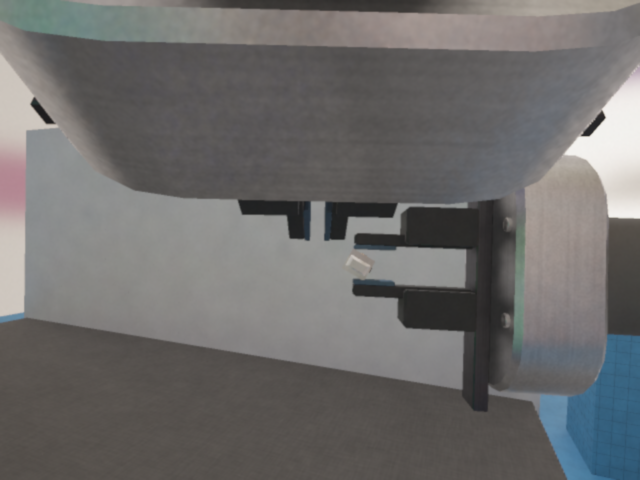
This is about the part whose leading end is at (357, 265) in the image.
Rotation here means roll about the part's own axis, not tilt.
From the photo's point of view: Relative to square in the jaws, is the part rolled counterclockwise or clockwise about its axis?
Clockwise
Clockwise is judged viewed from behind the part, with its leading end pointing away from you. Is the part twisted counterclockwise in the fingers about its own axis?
Yes
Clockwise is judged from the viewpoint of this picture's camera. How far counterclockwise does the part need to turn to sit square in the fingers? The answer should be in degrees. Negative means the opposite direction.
+28
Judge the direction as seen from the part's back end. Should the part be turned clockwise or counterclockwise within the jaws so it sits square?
Clockwise
